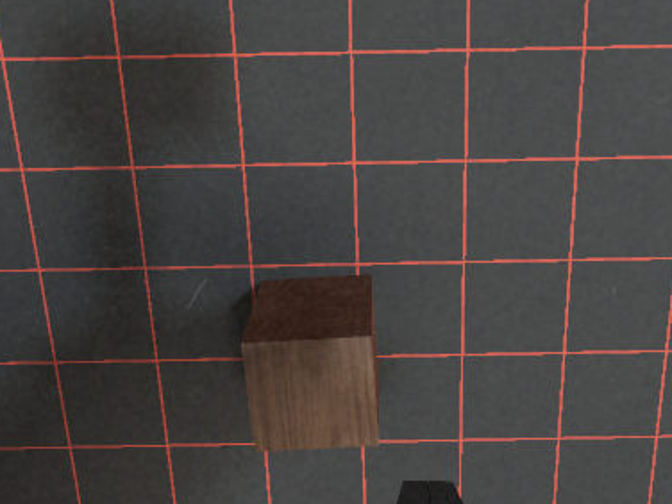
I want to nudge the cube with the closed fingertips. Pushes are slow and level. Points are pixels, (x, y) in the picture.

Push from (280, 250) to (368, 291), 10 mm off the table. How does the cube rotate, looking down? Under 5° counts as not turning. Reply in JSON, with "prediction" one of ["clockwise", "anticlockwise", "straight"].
{"prediction": "clockwise"}
